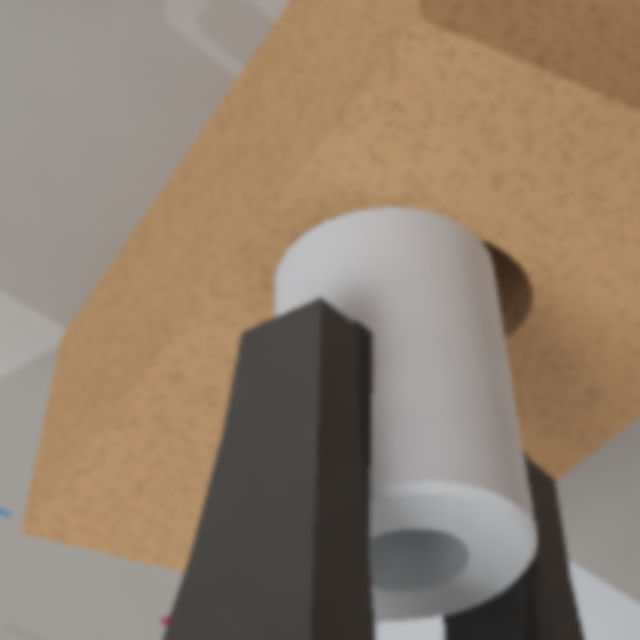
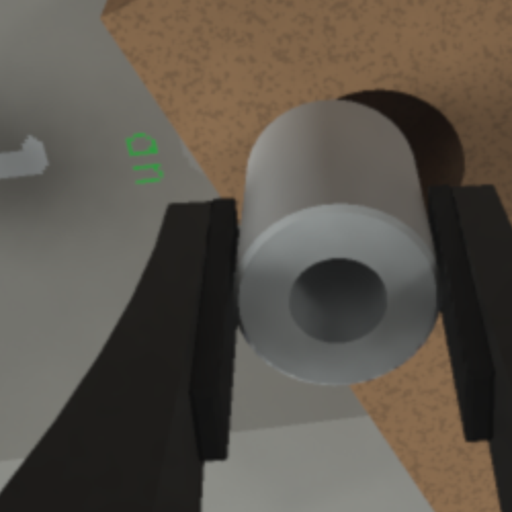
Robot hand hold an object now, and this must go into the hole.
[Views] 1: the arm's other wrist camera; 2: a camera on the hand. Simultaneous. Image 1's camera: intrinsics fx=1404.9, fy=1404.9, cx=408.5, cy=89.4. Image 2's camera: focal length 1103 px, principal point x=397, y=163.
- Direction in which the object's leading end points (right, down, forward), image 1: [-0.08, -0.67, 0.74]
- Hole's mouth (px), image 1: x=420, y=299
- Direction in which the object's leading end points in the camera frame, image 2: [-0.08, -0.40, 0.91]
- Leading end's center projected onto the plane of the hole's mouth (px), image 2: x=331, y=174
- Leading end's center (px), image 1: x=384, y=282
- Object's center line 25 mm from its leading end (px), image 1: x=407, y=540
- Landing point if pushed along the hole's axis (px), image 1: x=384, y=272

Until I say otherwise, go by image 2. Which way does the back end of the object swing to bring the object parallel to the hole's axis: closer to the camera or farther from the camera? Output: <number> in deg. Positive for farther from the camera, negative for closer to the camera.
+6

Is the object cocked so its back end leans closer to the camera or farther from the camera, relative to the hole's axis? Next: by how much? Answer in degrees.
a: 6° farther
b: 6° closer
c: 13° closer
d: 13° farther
b
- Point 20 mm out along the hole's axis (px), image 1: x=421, y=503
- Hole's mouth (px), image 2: x=376, y=169
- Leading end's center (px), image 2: x=331, y=179
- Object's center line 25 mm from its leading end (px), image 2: x=337, y=291
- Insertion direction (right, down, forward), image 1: [0.00, -0.71, 0.70]
